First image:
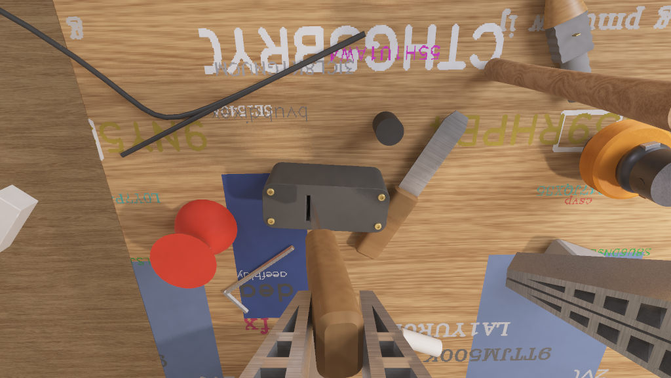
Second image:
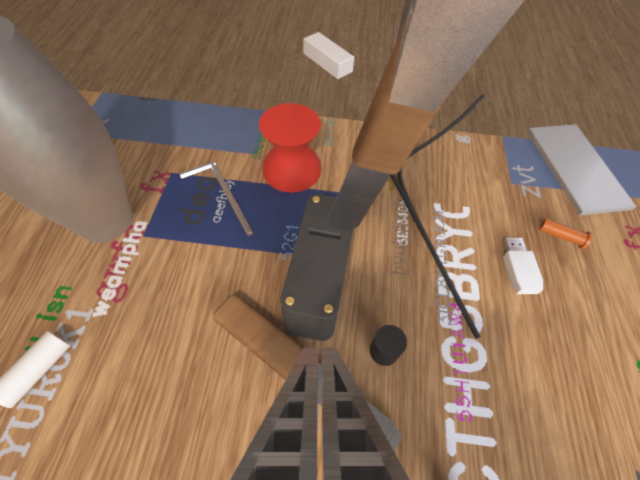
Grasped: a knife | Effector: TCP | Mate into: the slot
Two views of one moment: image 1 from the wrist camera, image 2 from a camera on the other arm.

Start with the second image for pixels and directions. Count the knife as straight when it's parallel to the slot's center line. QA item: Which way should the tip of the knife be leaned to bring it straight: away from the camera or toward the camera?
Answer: The tip should be leaned 7.3° toward the camera.
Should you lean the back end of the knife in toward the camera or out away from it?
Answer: away
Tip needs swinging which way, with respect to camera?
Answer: Toward the camera.
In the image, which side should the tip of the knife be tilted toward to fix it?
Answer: Right
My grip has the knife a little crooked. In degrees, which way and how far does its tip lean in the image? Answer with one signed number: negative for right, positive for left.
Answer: 8.8°
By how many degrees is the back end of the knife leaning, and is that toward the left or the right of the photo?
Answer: 8.8°, toward the right.
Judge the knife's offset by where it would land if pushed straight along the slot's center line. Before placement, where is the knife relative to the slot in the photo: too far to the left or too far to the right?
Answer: It's too far to the right.
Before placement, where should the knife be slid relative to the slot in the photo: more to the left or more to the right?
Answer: It should be slid more to the left.
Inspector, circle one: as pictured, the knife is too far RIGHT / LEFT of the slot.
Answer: Right
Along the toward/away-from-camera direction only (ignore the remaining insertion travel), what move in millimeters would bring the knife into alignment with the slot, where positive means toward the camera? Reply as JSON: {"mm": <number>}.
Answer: {"mm": -3.0}
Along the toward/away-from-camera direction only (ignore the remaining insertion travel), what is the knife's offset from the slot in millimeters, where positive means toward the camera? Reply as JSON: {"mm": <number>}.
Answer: {"mm": 3.0}
